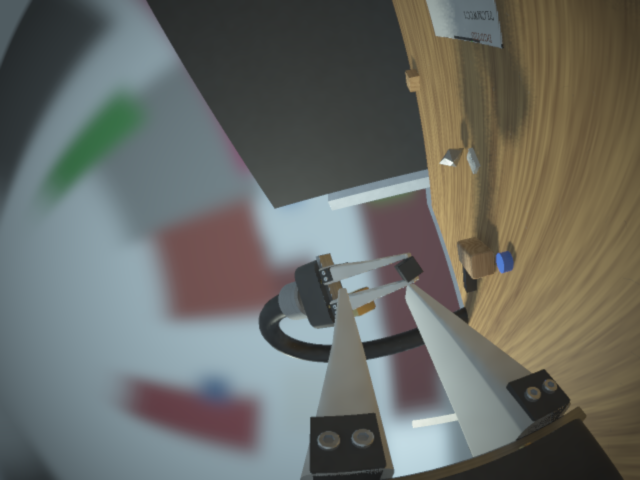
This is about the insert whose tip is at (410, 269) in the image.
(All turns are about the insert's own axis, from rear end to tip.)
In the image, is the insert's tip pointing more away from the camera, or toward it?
toward

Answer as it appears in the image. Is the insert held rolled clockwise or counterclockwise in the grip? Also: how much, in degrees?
15.5 degrees counterclockwise

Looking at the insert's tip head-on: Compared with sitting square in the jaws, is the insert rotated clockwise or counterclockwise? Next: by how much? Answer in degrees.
15.5 degrees counterclockwise

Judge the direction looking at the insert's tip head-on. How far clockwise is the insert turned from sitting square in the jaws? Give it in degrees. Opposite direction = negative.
-15.5
